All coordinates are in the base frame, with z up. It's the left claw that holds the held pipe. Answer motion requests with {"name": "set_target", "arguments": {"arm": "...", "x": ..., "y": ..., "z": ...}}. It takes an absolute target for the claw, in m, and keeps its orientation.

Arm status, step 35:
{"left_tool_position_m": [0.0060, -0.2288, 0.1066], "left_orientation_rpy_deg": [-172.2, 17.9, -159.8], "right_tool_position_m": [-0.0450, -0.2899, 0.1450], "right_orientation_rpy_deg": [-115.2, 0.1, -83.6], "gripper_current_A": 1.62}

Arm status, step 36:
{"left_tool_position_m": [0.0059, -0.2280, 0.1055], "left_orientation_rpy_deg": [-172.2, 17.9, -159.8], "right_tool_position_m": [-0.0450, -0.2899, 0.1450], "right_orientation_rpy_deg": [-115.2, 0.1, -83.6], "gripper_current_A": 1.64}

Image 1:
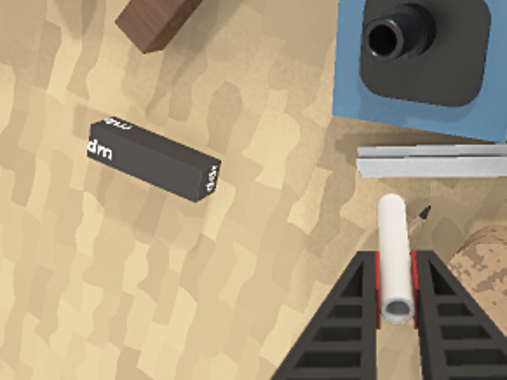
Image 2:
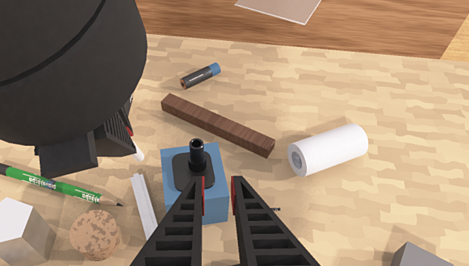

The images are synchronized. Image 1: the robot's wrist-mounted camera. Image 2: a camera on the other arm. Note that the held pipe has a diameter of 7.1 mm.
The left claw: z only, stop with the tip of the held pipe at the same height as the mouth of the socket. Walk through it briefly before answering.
Now at [0.0059, -0.2280, 0.1055]
Move by [0.0000, 0.0000, -0.0013]
x: 0.0059 + 0.0000 = 0.0059
y: -0.2280 + 0.0000 = -0.2280
z: 0.1055 - 0.0013 = 0.1042
Answer: {"name": "set_target", "arguments": {"arm": "left", "x": 0.0059, "y": -0.2280, "z": 0.1042}}

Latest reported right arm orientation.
[-115.2, 0.1, -83.6]

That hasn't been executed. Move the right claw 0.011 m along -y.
{"name": "set_target", "arguments": {"arm": "right", "x": -0.0450, "y": -0.3009, "z": 0.1450}}

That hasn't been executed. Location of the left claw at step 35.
[0.0060, -0.2288, 0.1066]
